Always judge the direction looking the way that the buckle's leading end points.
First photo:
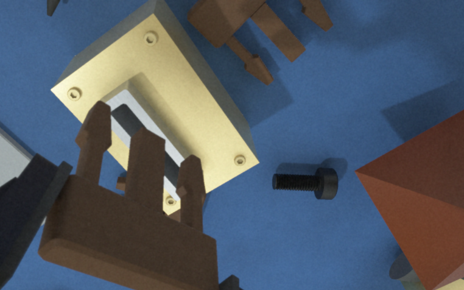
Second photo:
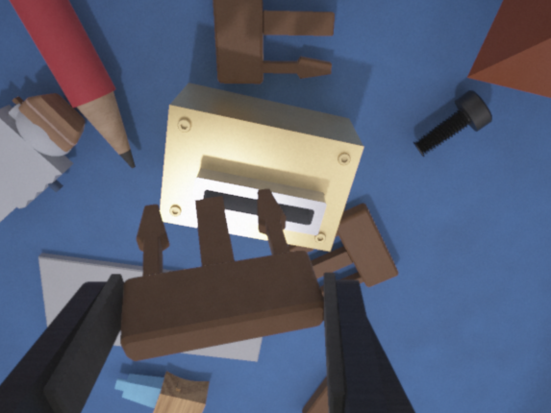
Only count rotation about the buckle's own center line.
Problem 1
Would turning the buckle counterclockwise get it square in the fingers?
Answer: Yes

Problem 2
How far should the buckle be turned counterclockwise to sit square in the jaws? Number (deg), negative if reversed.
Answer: 2

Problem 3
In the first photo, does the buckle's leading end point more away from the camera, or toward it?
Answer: Away
